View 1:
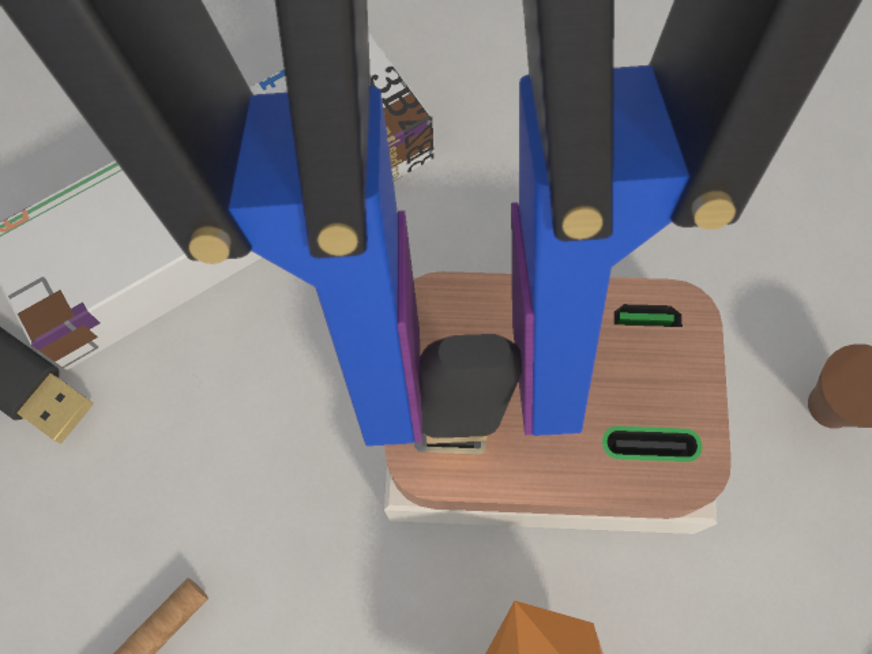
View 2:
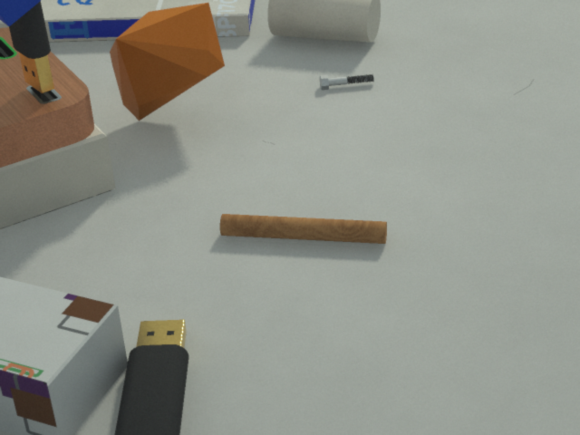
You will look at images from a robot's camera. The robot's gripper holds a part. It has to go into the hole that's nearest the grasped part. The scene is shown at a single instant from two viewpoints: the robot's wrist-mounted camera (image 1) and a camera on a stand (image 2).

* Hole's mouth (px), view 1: (450, 435)
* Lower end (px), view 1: (455, 431)
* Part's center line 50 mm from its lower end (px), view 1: (473, 357)
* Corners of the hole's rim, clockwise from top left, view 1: (420, 423), (481, 425), (480, 448), (419, 446)
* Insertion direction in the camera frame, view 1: [0.02, 0.33, 0.95]
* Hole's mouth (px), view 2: (43, 92)
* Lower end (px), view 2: (39, 85)
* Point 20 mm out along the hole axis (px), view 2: (32, 34)
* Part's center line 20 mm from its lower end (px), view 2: (27, 25)
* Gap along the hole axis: 0.002 m
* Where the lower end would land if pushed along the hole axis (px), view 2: (41, 92)
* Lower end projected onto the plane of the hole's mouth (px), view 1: (455, 433)

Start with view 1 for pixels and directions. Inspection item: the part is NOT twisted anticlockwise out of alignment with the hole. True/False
False

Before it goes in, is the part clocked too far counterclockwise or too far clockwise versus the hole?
counterclockwise

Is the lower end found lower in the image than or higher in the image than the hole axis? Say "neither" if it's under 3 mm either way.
neither

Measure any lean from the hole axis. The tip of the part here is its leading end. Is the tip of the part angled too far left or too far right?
Too far left

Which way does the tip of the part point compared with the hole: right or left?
Left

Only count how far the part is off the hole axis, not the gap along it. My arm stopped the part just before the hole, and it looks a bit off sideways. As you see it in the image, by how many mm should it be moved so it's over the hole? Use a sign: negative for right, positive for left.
+1 mm
